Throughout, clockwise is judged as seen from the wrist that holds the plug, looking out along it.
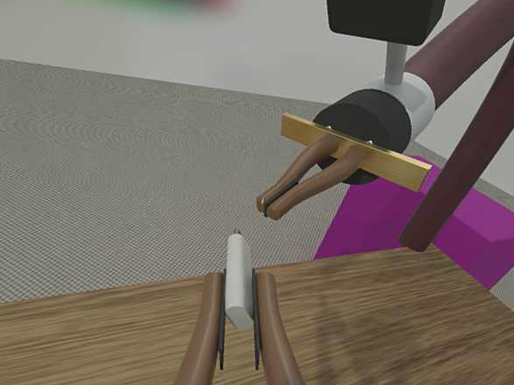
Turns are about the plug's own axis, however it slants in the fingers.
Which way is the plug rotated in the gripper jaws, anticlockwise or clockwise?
anticlockwise
